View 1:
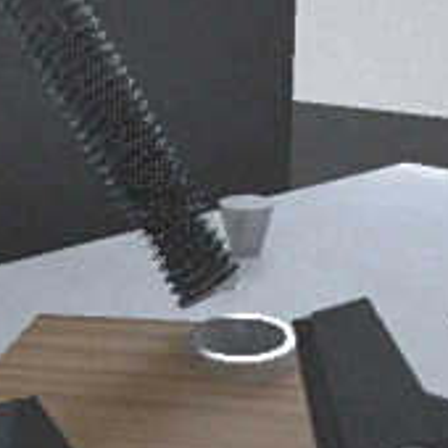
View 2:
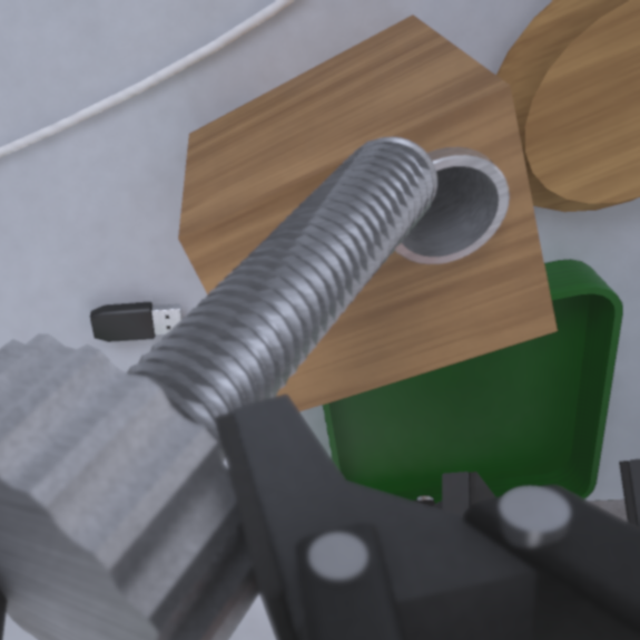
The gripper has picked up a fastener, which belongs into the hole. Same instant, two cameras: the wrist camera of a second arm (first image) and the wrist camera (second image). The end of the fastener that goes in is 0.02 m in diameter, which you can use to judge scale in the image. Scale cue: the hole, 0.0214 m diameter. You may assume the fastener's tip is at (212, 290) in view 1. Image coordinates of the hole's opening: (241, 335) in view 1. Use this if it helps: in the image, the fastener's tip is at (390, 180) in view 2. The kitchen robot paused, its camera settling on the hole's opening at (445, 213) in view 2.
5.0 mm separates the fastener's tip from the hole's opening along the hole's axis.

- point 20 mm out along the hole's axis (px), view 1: (242, 255)
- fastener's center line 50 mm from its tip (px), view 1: (108, 115)
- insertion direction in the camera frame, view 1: [0.02, 0.92, 0.38]
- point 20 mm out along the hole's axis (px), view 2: (472, 254)
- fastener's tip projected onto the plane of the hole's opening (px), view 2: (385, 172)
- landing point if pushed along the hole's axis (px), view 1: (212, 308)

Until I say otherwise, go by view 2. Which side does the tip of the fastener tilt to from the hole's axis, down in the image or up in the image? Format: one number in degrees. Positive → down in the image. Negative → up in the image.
-9

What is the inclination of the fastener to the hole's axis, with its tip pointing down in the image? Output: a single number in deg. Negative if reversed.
-9

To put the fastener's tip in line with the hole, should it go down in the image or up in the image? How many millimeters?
down, 9 mm

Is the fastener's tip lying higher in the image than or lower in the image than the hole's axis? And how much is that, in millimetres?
higher, 9 mm

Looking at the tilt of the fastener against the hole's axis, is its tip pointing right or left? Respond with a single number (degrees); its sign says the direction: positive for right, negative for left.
31

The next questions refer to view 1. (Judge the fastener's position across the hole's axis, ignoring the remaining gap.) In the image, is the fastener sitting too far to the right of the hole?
No

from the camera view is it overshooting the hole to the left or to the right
to the left
